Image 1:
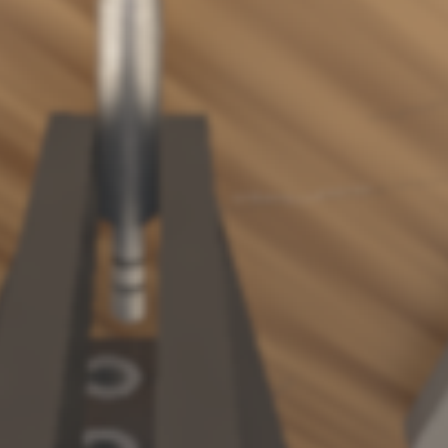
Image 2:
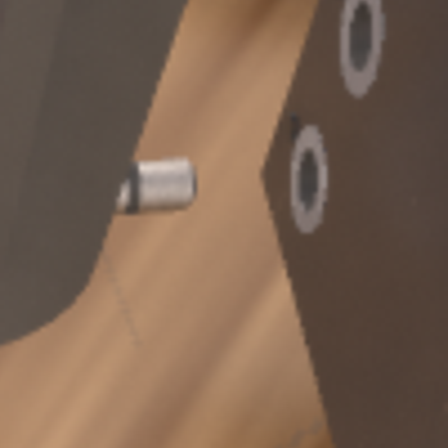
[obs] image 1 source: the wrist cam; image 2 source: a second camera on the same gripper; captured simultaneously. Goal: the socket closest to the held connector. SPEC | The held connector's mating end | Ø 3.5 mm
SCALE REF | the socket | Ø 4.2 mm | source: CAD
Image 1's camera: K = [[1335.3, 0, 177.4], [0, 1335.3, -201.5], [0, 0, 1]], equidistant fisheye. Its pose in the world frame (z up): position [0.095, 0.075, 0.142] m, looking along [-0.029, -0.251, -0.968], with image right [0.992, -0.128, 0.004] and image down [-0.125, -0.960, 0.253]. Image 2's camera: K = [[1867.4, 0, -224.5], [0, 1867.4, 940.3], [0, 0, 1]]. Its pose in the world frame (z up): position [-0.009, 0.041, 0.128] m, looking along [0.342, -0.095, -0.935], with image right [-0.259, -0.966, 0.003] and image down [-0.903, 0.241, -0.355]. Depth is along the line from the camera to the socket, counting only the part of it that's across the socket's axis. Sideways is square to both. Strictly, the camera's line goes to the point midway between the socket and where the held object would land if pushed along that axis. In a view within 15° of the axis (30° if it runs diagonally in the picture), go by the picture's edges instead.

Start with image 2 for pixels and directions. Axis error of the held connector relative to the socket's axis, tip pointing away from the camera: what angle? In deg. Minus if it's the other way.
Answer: 1
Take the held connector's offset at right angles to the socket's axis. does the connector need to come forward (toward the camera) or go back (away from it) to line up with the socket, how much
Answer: forward, 2.8 mm
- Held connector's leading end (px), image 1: [127, 315]
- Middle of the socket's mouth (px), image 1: [107, 376]
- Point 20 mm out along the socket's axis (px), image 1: [105, 230]
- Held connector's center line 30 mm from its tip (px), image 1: [129, 76]
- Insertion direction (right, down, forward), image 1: [-0.01, 0.97, 0.25]
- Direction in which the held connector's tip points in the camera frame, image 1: [-0.02, 0.96, 0.27]
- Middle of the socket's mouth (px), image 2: [308, 180]
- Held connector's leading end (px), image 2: [192, 184]
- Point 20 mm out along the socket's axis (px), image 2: [29, 206]
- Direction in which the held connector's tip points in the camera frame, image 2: [0.99, -0.10, 0.06]
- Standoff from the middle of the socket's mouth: 7.6 mm
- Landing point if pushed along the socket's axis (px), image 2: [295, 174]
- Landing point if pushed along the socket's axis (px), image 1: [128, 367]
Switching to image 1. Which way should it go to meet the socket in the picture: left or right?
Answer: Left
